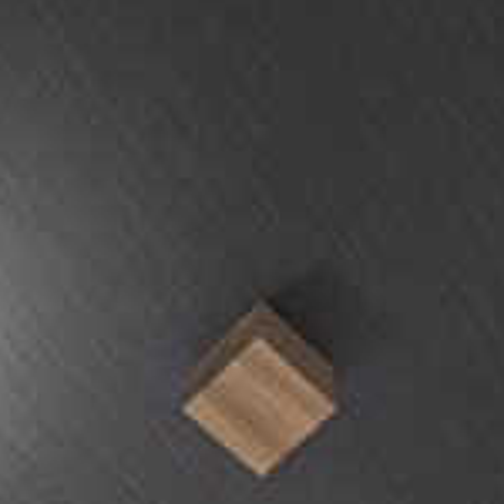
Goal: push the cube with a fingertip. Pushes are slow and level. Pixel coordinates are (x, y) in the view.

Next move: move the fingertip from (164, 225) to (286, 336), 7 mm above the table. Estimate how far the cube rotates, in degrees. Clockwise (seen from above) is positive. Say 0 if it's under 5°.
46
